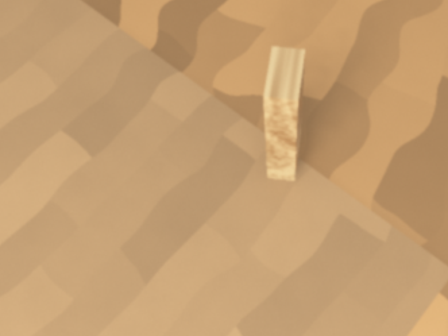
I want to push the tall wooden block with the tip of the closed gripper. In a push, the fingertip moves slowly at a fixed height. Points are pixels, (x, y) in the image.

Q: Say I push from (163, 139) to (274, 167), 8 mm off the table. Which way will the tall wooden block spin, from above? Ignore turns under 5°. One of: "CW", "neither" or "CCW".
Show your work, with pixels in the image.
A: In the image, it goes mostly right.
The center of mass is at (284, 120). Projected to the push's height, it's at (284, 149).
The push's line passes below the center of mass.
Pushing right, below the center of mass, turns it counterclockwise.
Answer: CCW
